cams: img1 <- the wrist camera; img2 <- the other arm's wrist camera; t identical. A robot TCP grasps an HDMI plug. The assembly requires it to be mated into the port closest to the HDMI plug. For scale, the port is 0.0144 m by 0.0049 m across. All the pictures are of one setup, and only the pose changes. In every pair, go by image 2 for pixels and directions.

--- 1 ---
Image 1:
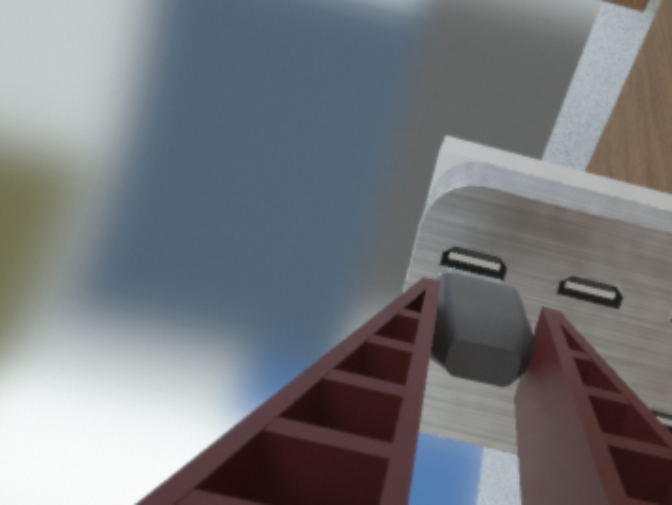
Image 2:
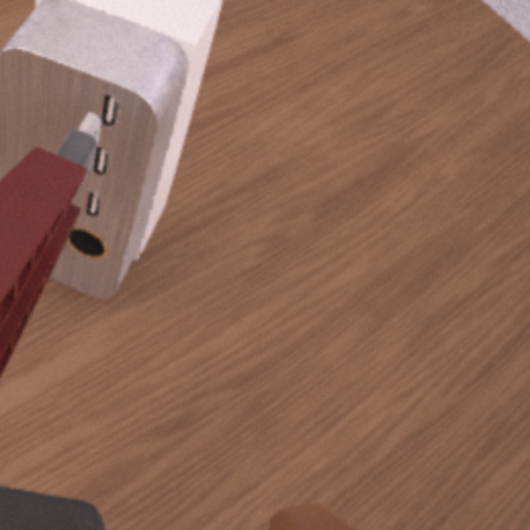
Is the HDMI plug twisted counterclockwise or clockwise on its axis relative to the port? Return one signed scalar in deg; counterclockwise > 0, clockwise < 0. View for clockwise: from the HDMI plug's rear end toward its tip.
0

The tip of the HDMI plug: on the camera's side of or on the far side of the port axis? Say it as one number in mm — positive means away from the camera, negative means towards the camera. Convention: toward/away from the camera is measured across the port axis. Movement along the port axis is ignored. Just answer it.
1
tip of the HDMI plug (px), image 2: (93, 127)
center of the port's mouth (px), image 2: (109, 111)

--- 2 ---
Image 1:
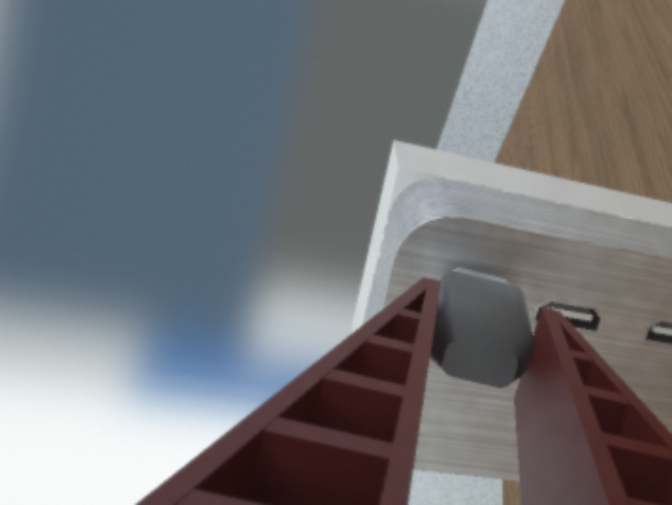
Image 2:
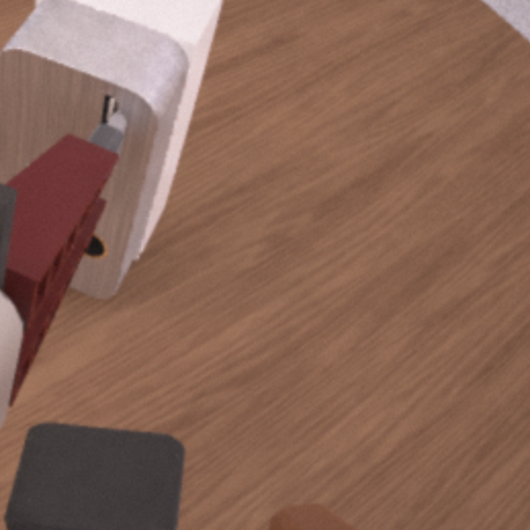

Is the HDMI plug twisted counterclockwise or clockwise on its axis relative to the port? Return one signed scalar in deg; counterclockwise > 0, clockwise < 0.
0

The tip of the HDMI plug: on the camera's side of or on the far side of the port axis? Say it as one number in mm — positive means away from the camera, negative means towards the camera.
3
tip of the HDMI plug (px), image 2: (117, 130)
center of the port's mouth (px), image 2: (109, 111)
